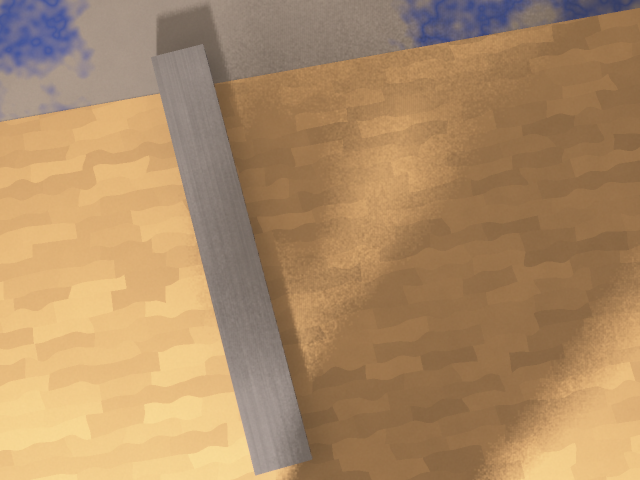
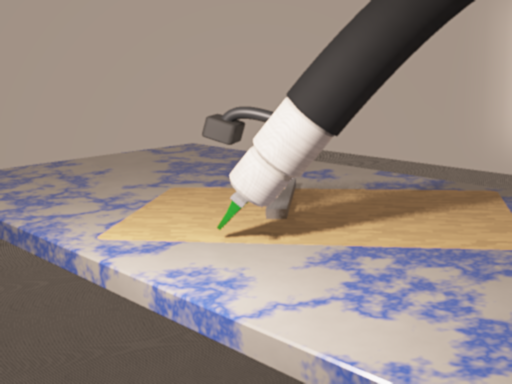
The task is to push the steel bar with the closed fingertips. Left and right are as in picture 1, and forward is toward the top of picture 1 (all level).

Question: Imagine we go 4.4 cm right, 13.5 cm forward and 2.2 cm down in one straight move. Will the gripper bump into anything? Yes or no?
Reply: Yes
